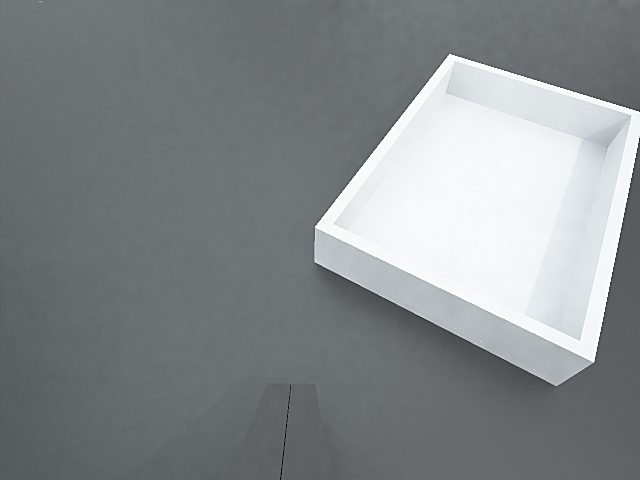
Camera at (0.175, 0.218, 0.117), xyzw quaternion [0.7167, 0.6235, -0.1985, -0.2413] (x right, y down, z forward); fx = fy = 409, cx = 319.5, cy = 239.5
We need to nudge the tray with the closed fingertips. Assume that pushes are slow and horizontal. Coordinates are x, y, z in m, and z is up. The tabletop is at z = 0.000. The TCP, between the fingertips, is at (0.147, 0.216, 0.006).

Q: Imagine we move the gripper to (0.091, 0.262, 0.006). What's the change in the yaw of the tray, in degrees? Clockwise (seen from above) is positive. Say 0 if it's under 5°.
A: 8

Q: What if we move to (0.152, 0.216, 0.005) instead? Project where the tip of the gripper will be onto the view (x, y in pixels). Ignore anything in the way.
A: (294, 432)
